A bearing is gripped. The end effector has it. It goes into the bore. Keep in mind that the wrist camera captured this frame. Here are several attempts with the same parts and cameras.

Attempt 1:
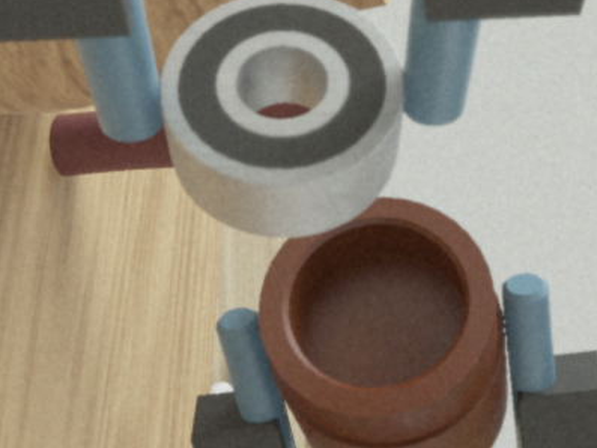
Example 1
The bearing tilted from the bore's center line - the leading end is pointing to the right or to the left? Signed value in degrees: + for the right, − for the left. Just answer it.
-9.4
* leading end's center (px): (284, 137)
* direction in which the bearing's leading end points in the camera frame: [0.00, 0.59, 0.81]

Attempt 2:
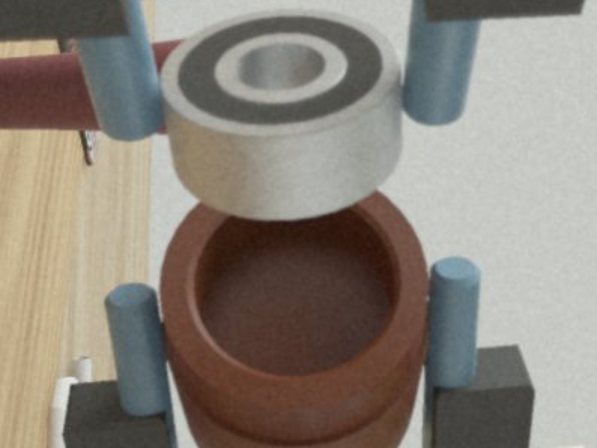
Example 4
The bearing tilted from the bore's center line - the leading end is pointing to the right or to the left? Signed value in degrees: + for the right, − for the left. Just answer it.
2.1
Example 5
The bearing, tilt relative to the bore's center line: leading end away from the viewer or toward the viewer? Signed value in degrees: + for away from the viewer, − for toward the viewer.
-20.0
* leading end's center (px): (287, 144)
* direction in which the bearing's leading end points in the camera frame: [0.05, 0.82, 0.56]

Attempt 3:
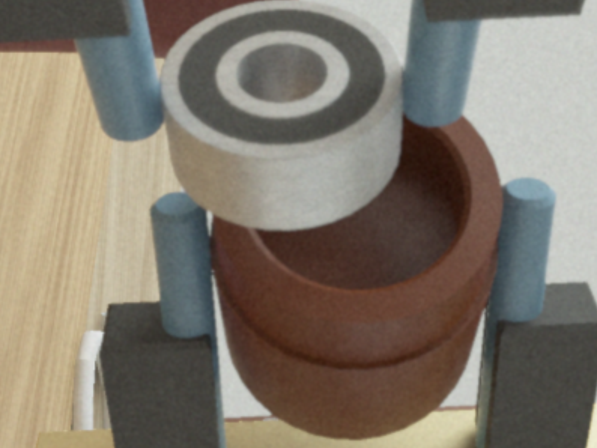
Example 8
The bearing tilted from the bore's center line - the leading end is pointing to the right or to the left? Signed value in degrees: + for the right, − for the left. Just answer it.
0.5
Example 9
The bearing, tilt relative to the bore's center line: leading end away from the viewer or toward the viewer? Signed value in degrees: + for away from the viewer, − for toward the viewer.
-11.1
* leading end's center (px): (285, 142)
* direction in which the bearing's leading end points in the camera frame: [0.01, 0.73, 0.68]

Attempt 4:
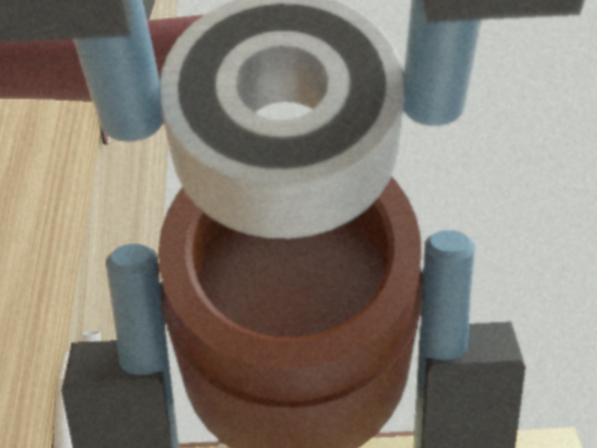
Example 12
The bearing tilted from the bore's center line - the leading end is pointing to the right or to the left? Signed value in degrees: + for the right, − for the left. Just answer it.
0.0
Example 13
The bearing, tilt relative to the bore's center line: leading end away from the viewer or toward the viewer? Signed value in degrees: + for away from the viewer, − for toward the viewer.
0.0
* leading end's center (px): (284, 137)
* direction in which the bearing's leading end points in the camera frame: [0.00, 0.59, 0.81]

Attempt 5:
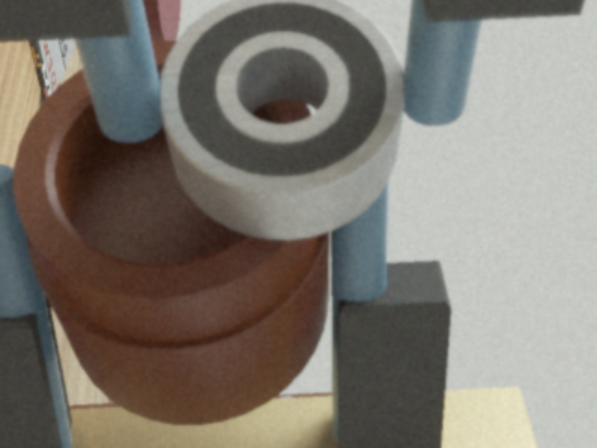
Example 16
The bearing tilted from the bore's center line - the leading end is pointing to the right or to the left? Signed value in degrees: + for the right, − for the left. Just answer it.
0.4
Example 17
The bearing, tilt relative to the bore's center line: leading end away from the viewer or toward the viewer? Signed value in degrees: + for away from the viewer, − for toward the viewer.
3.7
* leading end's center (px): (284, 135)
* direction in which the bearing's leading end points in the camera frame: [-0.01, 0.53, 0.85]

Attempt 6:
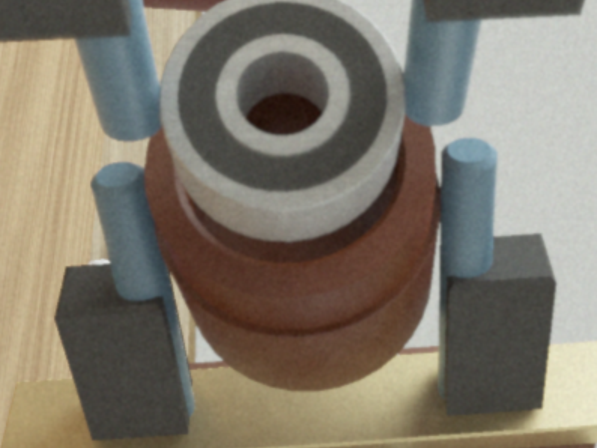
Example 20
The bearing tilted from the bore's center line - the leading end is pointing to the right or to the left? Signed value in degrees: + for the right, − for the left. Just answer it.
-2.4
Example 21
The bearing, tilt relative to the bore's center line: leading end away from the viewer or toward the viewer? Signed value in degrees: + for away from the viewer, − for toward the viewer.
6.3
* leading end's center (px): (284, 131)
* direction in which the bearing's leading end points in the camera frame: [-0.01, 0.41, 0.91]

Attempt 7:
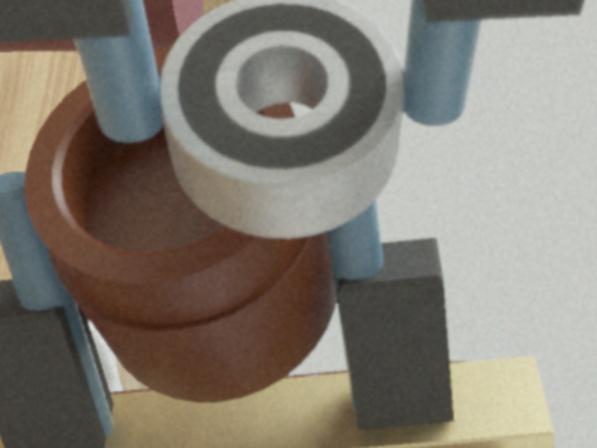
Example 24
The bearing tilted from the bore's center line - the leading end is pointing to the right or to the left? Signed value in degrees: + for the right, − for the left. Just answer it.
-6.5
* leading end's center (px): (284, 137)
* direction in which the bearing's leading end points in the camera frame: [0.00, 0.59, 0.81]

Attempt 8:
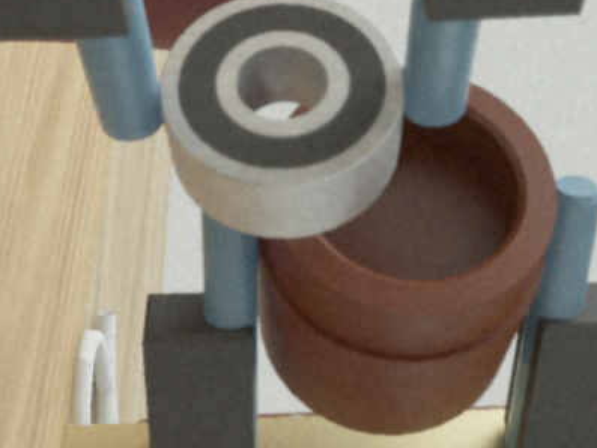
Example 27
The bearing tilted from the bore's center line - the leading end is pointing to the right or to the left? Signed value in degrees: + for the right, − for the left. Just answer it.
2.4
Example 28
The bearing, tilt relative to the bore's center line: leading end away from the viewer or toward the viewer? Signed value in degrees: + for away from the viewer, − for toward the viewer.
1.0
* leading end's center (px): (284, 137)
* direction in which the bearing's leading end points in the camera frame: [0.00, 0.59, 0.81]
